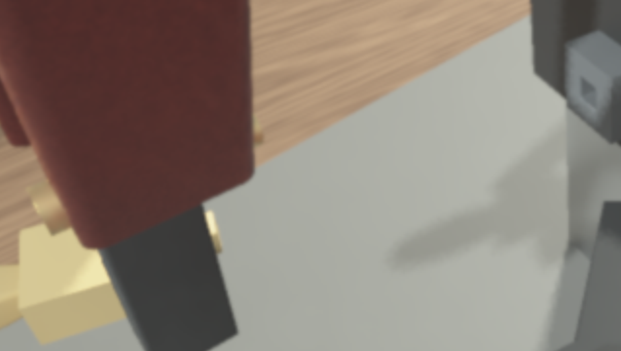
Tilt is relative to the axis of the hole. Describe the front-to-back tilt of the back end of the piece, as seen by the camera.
Leaning away from the camera

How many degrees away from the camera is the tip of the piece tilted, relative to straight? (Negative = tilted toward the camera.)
-6°

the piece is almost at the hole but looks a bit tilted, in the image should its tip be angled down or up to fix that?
its tip should be angled up.

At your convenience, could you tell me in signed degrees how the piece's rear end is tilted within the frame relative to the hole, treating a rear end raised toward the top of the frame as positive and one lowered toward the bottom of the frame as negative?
+6°

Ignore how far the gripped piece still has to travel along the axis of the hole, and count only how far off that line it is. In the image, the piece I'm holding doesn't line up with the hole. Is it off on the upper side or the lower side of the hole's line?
upper

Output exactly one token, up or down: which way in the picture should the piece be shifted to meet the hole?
down
